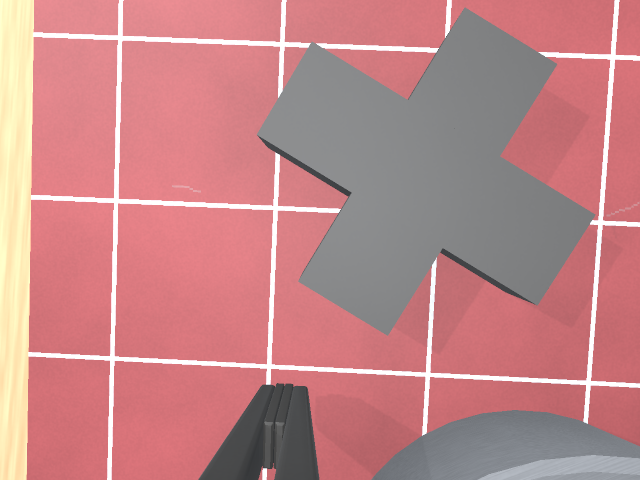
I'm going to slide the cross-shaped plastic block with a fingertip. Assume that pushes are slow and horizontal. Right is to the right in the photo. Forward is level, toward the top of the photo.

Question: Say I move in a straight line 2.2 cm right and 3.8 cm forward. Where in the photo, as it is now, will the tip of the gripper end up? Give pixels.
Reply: (371, 255)

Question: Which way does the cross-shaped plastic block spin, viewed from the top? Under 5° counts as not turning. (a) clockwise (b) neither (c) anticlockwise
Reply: b
